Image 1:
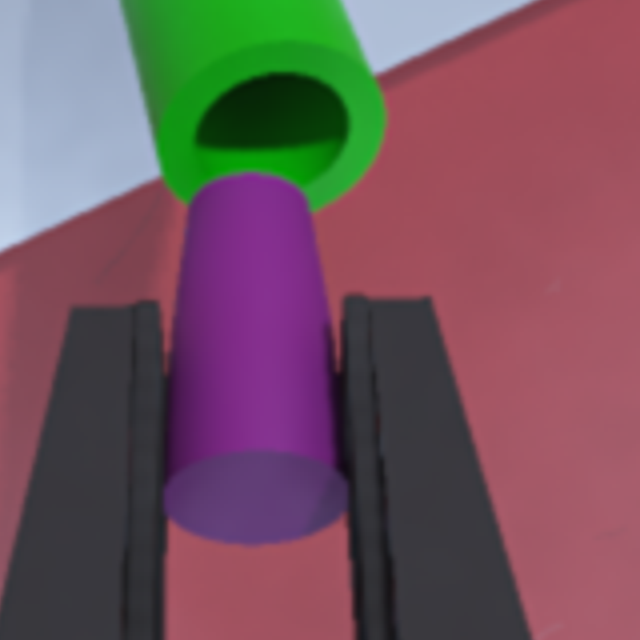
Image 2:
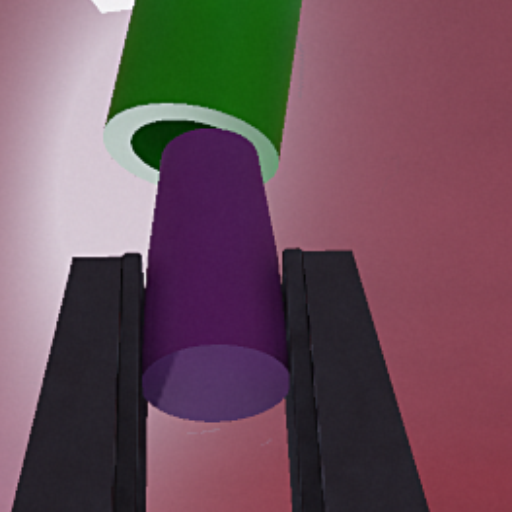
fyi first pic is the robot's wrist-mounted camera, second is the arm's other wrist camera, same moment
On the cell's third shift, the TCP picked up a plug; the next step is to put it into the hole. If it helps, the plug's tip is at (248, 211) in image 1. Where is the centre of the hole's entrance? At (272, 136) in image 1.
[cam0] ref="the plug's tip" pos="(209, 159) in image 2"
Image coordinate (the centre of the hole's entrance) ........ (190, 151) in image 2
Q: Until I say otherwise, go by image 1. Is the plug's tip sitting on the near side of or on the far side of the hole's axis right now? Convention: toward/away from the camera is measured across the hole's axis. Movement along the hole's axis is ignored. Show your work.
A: Image 1: tip at (248, 211), hole at (272, 136)
Image 2: tip at (209, 159), hole at (190, 151)
Let g be the gap along the axis, d the offset away from image 1's camera, and s the offset to the right in image 1
s ≈ -3.9 mm
In image 1 it looks 5.5 mm out along the axis: 0.65 g + 0.76 d + 0.02 s = 5.5
In image 2 it looks 0.5 mm out along the axis: 0.87 g - 0.46 d + 0.16 s = 0.5
Solving: g = 3.6 mm, d = 4.3 mm
Answer: Far side
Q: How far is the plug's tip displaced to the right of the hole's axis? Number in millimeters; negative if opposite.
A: -3.9
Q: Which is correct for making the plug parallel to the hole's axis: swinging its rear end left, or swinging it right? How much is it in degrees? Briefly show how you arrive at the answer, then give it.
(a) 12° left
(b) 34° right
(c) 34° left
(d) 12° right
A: Tip at (248, 211)
20 mm back along its center line: (254, 414)
If it were straight, that would be at (299, 382)
The difference has a component of 53.5 px left
At about 12.94 px/mm, that's 53.5 / 12.94 = 4.1 mm
Its rear end leans asin(4.1 / 20) = 12° that way, so its tip points right
Answer: d
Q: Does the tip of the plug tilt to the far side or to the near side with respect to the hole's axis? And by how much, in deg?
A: 8° to the near side
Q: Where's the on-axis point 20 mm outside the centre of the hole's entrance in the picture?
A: (325, 297)
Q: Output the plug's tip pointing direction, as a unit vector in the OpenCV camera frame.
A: [-0.02, -0.72, 0.69]
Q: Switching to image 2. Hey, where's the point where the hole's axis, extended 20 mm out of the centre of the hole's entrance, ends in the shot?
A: (159, 315)
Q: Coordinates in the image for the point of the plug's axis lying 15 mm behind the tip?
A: (212, 275)
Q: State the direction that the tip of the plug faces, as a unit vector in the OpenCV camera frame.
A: [-0.02, -0.72, 0.69]
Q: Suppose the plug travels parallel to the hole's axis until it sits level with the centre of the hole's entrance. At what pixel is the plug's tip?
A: (214, 132)
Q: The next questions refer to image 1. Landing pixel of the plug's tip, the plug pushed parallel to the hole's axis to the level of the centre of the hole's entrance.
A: (241, 185)
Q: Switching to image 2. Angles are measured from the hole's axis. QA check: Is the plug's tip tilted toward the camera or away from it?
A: The tip is tilted 11° away from the camera.
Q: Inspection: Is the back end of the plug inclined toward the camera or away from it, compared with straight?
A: The back end is inclined 11° toward the camera.
